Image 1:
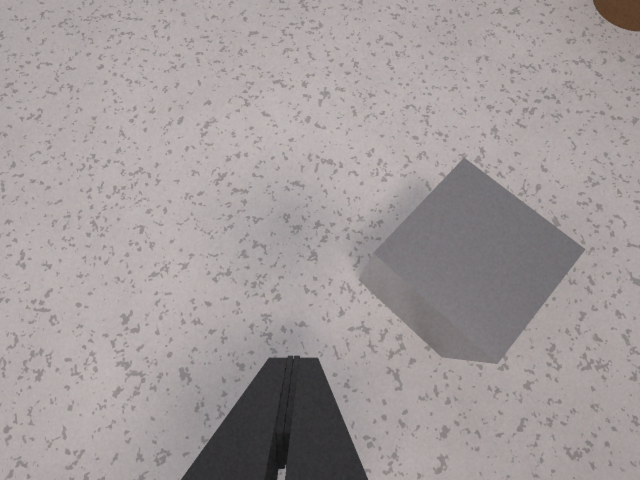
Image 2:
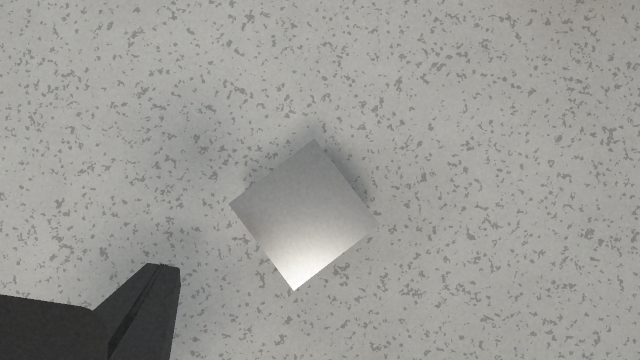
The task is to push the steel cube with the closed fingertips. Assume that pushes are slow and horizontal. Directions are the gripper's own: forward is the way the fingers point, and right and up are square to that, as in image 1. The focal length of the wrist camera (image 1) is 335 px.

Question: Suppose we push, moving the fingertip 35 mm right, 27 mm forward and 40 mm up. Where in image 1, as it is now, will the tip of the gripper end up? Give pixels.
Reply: (385, 238)

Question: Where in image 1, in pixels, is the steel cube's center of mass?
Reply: (451, 267)

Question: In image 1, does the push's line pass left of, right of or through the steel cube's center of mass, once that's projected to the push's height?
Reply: Left of it

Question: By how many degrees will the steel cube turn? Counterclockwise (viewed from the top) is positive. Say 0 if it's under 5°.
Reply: -21
